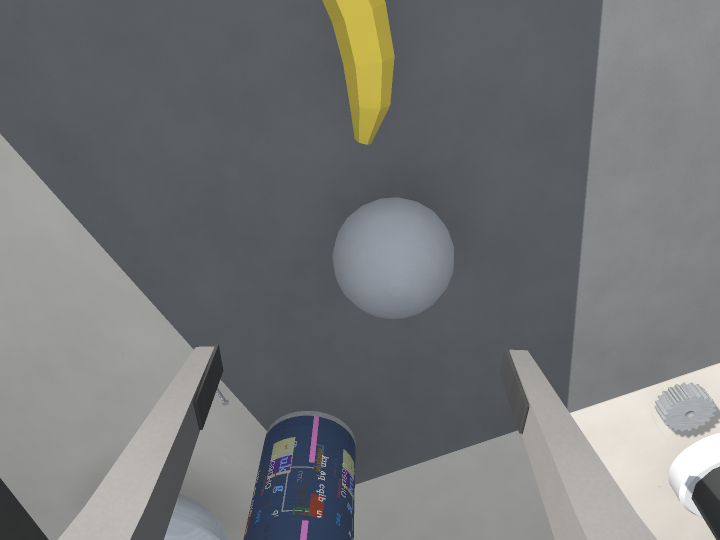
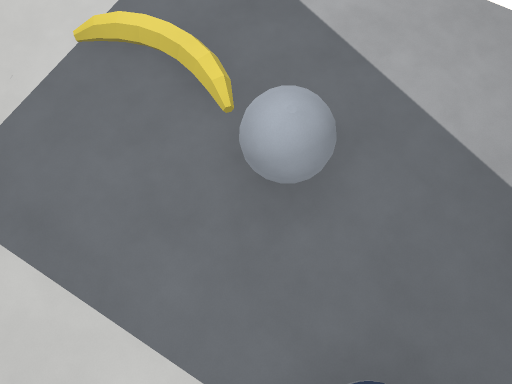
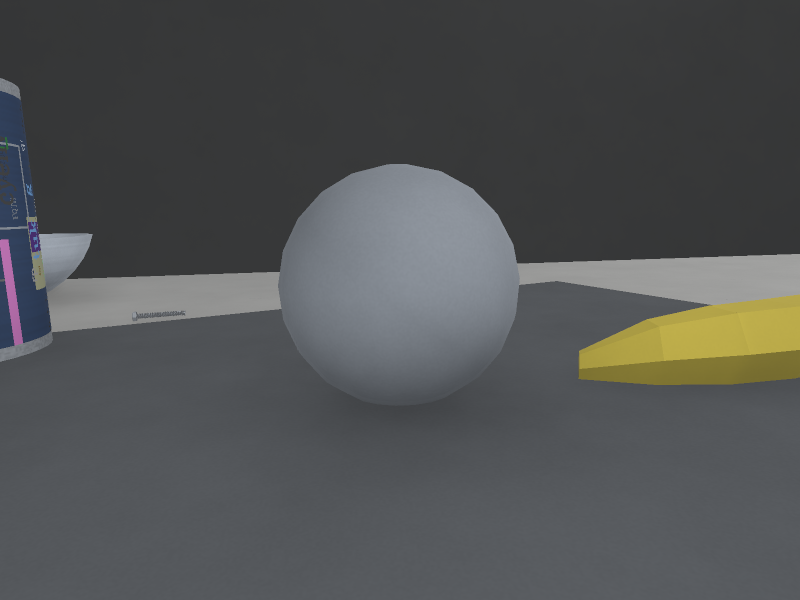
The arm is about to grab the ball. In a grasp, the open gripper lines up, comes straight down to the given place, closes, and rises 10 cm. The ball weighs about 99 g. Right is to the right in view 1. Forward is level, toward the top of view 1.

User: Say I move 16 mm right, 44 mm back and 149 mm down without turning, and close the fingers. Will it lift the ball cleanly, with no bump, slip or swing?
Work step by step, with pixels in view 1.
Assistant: Open fingertips: (321, 247) and (460, 249)
Their height above the table: 21 mm
Way in: clear.
The fingers overlap it by 47 mm from their tips.
Width at the pads: 68 mm
Once gripped, the pads press on it head-on.
Weight: about 99 g
Center of mass: (393, 258), 1 mm horizontally from the middle of where it's gripped
The pads can hold that.
Answer: Yes

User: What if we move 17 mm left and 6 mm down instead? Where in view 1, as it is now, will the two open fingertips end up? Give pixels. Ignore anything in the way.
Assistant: (171, 343) and (442, 346)

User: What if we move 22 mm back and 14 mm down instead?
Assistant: (240, 380) and (482, 382)

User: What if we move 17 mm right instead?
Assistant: (281, 357) and (561, 360)

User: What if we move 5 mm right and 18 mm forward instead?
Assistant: (231, 305) and (531, 308)
